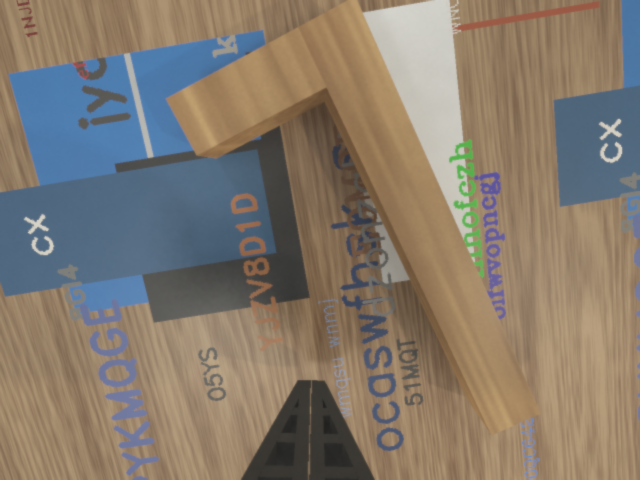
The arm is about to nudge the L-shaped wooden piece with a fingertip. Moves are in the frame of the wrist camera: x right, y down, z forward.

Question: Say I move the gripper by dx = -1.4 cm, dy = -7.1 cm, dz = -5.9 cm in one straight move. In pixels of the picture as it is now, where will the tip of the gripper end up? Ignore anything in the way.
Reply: (212, 76)

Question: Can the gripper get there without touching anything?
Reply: Yes
